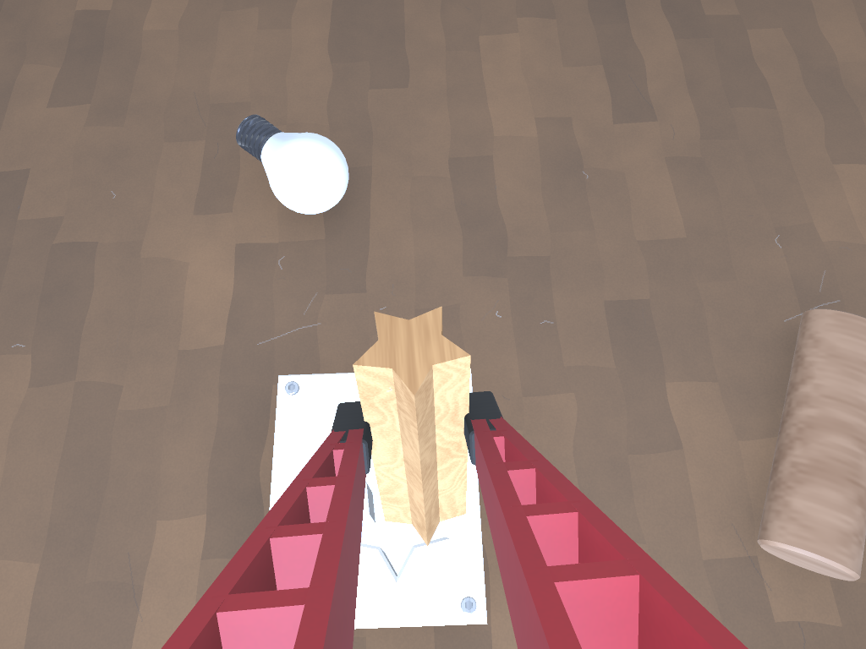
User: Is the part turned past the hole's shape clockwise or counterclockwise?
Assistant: counterclockwise
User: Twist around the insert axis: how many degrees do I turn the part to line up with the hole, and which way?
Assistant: 3°, clockwise
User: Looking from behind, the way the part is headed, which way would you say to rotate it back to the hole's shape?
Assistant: Clockwise.
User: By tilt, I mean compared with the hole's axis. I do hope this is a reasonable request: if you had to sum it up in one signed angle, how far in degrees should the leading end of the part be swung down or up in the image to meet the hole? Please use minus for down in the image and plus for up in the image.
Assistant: +16°
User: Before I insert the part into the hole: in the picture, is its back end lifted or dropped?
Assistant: Lifted
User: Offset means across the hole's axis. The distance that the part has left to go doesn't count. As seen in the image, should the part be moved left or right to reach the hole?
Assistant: Left
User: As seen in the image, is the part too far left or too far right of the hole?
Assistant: Too far right
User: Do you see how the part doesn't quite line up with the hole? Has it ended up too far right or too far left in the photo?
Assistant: It's ended up too far right.
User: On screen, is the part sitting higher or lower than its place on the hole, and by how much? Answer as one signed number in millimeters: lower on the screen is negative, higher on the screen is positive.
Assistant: +4.0 mm
